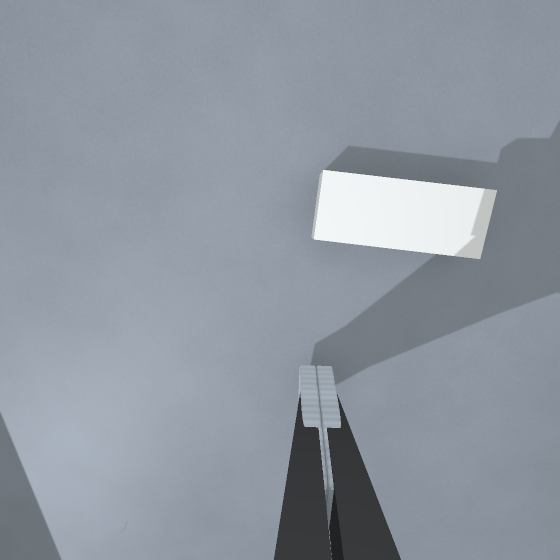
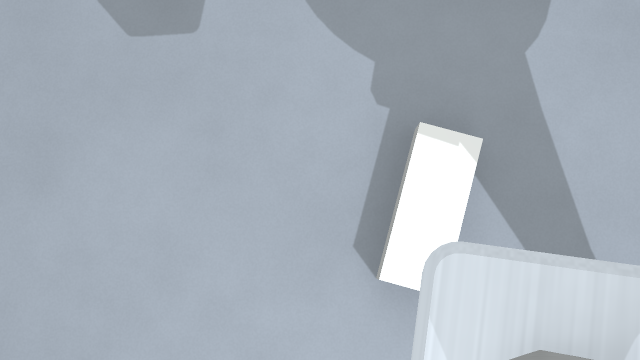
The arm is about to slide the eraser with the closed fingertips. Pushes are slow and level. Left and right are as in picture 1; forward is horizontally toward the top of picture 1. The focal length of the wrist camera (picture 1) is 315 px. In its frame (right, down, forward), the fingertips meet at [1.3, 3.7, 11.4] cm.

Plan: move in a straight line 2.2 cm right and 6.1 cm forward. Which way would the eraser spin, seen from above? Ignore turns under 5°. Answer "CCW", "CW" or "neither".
CW

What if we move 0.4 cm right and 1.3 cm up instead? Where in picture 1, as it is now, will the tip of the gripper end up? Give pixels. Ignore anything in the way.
[329, 401]
